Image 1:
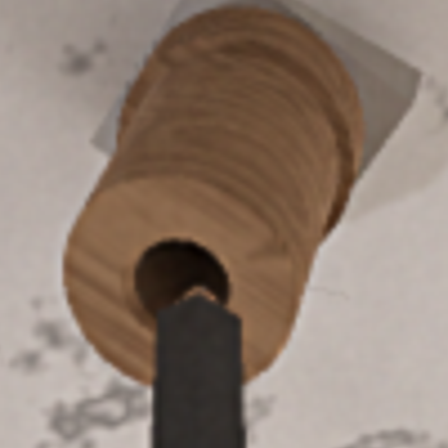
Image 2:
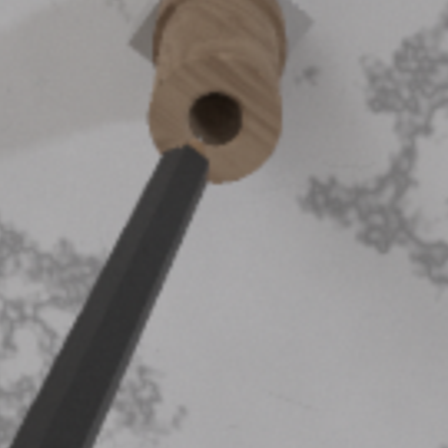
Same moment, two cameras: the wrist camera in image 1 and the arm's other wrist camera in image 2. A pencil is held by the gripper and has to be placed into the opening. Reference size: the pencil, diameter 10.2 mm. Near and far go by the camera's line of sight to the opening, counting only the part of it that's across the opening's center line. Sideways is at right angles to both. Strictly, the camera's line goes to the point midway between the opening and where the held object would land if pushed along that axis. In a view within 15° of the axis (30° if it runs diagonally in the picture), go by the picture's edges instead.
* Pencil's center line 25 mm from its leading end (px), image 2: (173, 193)
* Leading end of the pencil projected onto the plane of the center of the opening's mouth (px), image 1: (205, 274)
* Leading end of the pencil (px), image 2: (199, 139)
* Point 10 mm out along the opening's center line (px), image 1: (165, 324)
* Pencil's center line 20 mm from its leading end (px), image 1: (198, 359)
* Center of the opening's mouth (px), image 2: (215, 121)
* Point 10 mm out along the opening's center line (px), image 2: (214, 140)
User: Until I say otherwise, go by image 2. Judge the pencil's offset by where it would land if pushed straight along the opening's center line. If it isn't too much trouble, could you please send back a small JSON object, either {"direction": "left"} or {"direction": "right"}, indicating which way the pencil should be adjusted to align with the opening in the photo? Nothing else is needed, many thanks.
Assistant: {"direction": "right"}
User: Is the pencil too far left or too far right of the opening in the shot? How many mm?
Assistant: Left, 2.9 mm
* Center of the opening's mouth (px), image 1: (180, 289)
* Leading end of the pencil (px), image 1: (198, 290)
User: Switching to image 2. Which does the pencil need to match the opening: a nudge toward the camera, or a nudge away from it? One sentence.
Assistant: It needs a nudge toward the camera.
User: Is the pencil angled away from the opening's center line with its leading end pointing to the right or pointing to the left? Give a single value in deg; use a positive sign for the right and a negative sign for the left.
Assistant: +9
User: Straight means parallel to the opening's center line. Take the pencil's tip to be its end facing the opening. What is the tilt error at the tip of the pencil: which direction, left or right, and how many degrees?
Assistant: Right, 9°
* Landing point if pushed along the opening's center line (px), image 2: (200, 130)
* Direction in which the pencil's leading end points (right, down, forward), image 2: [0.16, -0.62, 0.77]
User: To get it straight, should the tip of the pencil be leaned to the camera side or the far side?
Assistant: Lean it 2° to the far side.
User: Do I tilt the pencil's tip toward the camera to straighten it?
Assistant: No.
